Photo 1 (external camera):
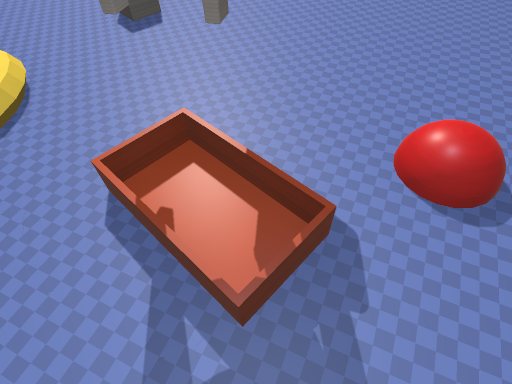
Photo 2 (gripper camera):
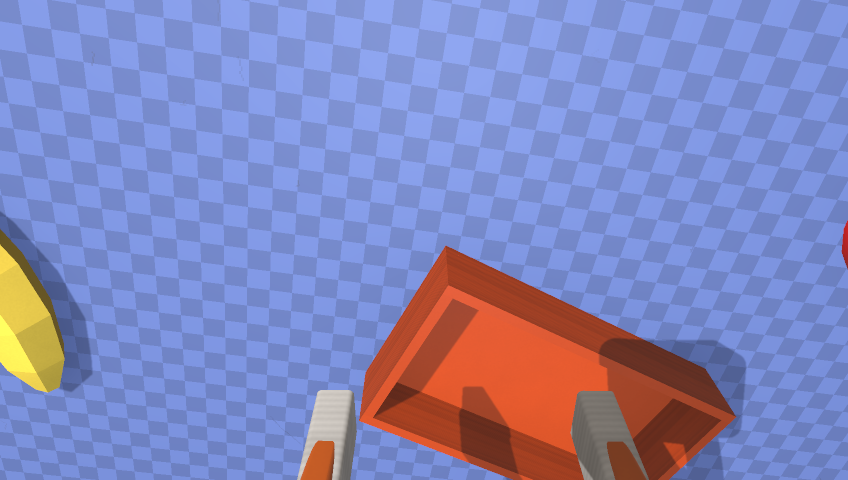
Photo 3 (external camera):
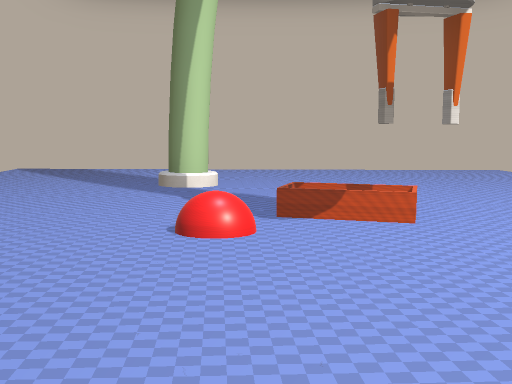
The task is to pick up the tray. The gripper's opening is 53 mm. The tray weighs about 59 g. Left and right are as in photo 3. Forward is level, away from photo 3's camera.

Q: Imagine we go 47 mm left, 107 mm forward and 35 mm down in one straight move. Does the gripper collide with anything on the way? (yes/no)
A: no
